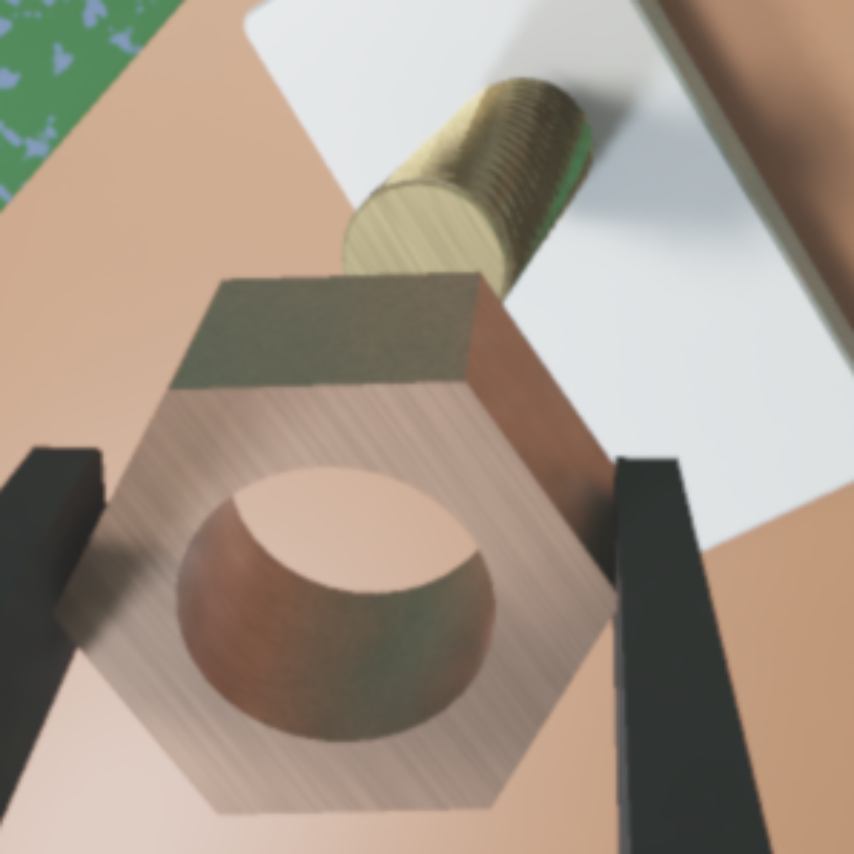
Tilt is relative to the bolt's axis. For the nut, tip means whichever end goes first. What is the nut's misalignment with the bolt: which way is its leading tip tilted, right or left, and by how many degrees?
Left, 10.3 degrees
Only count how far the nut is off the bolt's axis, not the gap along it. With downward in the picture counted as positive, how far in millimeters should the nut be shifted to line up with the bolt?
+5.5 mm
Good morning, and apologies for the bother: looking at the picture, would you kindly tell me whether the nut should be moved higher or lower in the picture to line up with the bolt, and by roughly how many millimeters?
Lower, by 5.5 mm
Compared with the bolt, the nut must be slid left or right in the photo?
Left
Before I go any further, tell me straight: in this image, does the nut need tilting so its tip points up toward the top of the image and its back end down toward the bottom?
No
